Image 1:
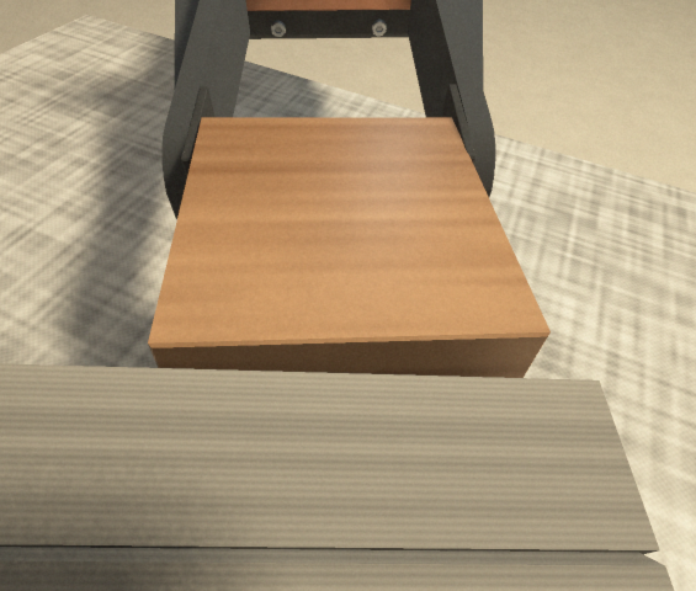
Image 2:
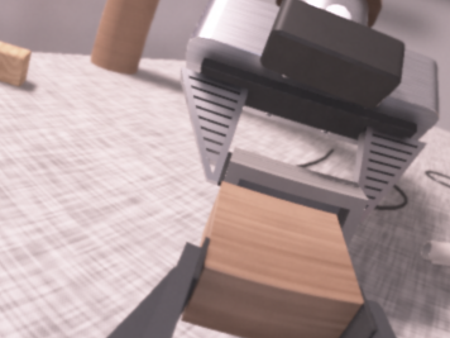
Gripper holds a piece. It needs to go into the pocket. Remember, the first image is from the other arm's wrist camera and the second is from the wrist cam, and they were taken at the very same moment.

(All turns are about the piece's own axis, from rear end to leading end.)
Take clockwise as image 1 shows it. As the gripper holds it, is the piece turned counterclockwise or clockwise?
clockwise
